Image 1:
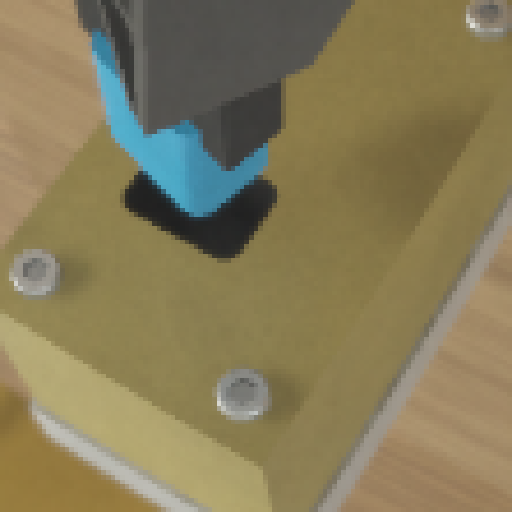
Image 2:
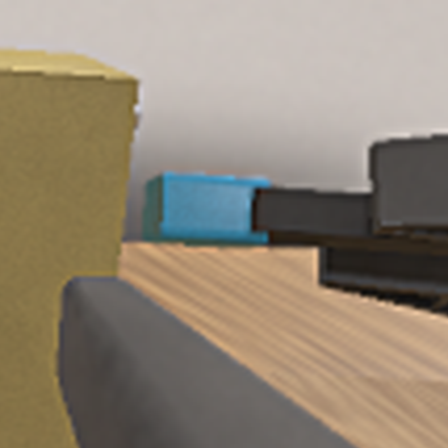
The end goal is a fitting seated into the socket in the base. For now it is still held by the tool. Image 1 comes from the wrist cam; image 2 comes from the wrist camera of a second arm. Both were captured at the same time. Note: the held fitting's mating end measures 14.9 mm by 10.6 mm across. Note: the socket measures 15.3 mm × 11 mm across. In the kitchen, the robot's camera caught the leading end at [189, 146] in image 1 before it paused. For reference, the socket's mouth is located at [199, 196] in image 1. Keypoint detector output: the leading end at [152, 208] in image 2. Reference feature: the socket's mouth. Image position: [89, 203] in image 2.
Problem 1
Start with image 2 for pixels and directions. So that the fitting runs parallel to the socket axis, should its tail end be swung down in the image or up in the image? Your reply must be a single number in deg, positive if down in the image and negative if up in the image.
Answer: -1
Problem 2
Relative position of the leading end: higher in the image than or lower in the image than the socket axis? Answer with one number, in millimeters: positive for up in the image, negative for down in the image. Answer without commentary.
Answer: -0.1
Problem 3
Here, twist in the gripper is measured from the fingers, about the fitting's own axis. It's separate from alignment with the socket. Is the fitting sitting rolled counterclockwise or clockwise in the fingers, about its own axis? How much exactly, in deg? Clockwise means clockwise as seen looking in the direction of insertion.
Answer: 16° counterclockwise
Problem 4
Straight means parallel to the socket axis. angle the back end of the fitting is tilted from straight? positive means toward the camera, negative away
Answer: +3°
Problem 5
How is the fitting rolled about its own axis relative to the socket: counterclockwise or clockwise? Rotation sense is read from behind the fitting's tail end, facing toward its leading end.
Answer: Clockwise
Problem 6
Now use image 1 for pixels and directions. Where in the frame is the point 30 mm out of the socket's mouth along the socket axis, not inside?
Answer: [163, 39]
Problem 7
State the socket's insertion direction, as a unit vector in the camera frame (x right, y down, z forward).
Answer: [0.06, 0.63, 0.77]
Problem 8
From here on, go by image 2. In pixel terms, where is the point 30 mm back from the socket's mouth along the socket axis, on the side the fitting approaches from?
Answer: [267, 214]
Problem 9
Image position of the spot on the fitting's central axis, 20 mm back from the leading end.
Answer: [273, 216]
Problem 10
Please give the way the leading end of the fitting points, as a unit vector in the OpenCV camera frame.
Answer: [-0.99, -0.06, -0.09]
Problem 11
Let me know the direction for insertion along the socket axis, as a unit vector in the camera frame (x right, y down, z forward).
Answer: [-0.99, -0.05, -0.15]
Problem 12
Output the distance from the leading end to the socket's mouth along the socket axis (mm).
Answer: 10.6
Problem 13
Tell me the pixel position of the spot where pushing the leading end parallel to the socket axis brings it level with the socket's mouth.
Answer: [89, 204]
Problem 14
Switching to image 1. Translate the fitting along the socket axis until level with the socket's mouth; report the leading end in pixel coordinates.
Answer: [200, 196]
